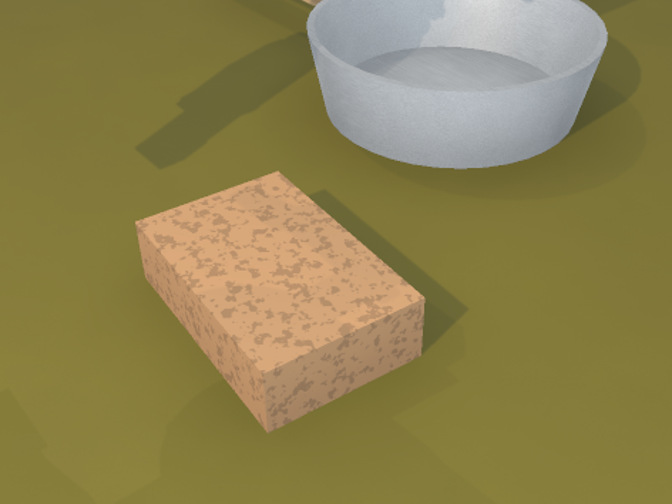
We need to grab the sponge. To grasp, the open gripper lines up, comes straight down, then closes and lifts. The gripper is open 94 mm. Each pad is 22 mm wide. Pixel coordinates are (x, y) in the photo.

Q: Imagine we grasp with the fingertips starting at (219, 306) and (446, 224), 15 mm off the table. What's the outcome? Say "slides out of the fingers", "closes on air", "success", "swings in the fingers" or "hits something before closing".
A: hits something before closing
